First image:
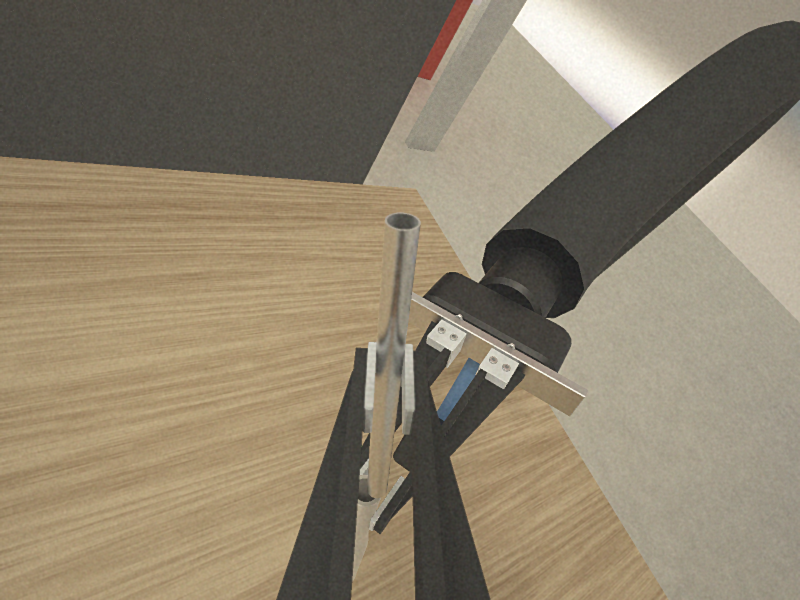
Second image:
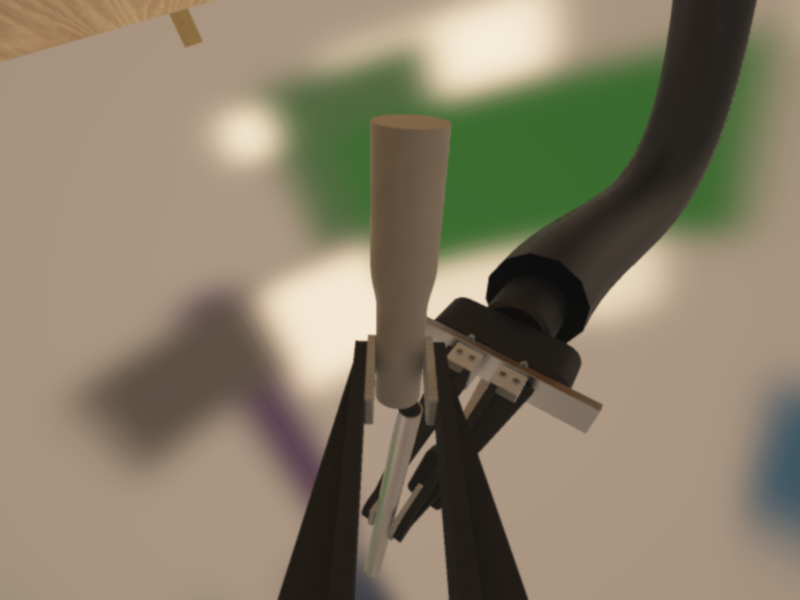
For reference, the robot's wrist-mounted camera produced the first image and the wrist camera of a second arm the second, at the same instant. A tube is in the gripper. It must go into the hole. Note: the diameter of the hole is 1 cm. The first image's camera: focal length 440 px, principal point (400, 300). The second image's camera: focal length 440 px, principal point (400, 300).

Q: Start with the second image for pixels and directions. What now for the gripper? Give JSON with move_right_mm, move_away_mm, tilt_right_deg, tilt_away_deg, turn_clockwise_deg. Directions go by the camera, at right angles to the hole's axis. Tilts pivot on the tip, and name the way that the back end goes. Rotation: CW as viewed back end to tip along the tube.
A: {"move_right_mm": -4.2, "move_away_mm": 0.1, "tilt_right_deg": 6, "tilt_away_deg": -5, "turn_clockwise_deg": 0}
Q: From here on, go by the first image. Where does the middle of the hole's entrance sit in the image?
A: (365, 490)
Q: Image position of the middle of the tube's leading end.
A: (377, 488)
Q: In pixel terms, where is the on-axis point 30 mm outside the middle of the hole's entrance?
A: (379, 447)
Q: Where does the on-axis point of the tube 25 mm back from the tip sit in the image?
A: (380, 453)
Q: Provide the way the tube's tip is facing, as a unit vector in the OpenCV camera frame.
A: [-0.08, 0.77, 0.63]
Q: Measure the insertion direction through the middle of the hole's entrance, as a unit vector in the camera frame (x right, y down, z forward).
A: [-0.21, 0.77, 0.60]
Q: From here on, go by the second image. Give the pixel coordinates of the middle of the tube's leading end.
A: (410, 408)
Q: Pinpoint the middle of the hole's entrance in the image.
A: (397, 393)
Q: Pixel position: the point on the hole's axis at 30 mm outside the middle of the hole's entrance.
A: (394, 458)
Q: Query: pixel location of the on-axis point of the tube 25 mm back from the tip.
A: (399, 454)
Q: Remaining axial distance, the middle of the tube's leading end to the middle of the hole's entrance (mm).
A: 5.7 mm
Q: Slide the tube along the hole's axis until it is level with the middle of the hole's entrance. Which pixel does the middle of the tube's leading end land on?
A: (411, 394)
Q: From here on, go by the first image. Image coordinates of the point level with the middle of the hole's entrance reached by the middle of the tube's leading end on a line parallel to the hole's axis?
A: (374, 495)
